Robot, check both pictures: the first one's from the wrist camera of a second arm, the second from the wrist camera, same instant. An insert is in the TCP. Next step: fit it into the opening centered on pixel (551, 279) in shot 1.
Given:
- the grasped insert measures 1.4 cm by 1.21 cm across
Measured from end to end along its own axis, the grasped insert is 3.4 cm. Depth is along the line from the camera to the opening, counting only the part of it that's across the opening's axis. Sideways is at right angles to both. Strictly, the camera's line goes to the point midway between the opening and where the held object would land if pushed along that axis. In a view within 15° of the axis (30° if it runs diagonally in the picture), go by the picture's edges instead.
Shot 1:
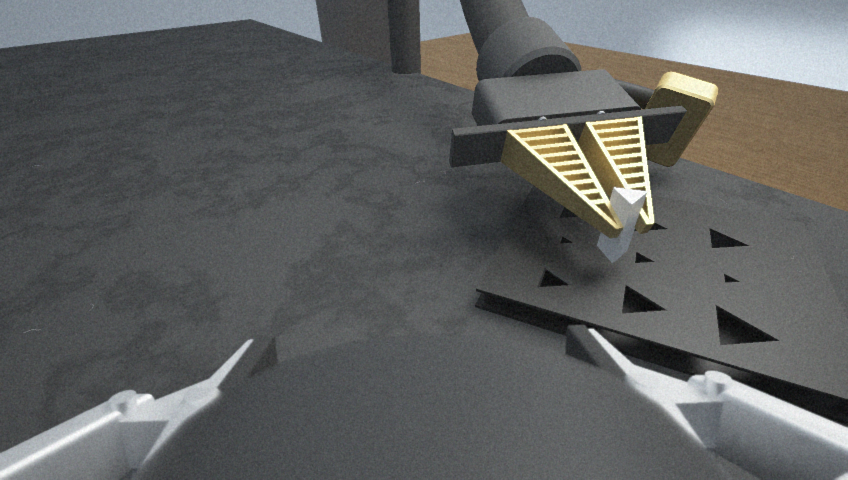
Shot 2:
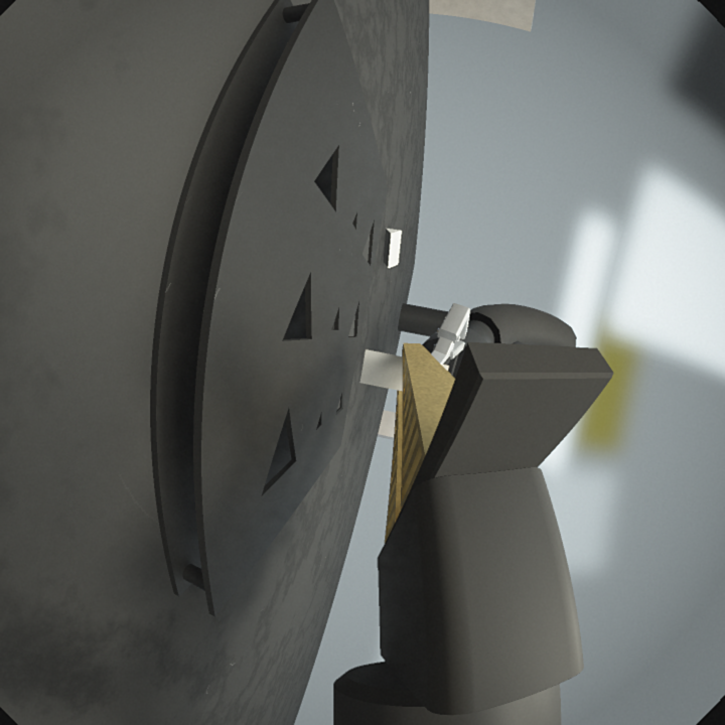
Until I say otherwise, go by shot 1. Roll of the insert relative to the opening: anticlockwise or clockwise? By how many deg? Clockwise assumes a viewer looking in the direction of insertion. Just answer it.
Anticlockwise, 37°

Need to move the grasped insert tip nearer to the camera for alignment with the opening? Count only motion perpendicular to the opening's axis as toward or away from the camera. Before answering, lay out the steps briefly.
Shot 1: tip at (612, 253), opening at (551, 279)
Shot 2: tip at (364, 364), opening at (341, 402)
Let g be the gap along the axis, d the offset away from shot 1's camera, and s the offset to the right in shot 1
s ≈ 23.7 mm
In shot 1 it looks 18.7 mm out along the axis: 0.77 g + 0.64 d - 0.05 s = 18.7
In shot 2 it looks 5.7 mm out along the axis: 0.98 g - 0.18 d - 0.05 s = 5.7
Solving: g = 10.4 mm, d = 18.5 mm
So: Yes

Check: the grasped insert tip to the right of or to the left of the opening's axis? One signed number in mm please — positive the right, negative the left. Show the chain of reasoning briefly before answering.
Tip at (612, 253), opening at (551, 279)
Gap along the axis ≈ 10.5 mm
Pushed straight in, it lands at (607, 269)
Its miss has a component of 51.0 px to the right
Scale that way ≈ 2.15 px/mm
Offset = 51.0 / 2.15 = 23.7 mm
So: 23.7

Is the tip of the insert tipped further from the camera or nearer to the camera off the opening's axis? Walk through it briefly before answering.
Tip at (612, 253)
30 mm back along its center line: (628, 201)
If it were straight, that would be at (628, 200)
The difference has a component of 1.6 px nearer to the camera
At about 1.07 px/mm, that's 1.6 / 1.07 = 1.5 mm
Its back end leans asin(1.5 / 30) = 3° that way, so its tip points further from the camera
So: Further
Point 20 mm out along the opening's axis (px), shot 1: (558, 246)
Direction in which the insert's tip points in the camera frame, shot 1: [0.04, 0.78, 0.62]
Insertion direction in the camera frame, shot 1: [0.02, 0.81, 0.59]
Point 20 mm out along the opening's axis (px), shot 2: (380, 411)
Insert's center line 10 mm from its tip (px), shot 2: (387, 368)
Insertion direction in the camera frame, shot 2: [-0.97, -0.20, 0.17]
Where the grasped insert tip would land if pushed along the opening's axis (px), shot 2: (340, 359)
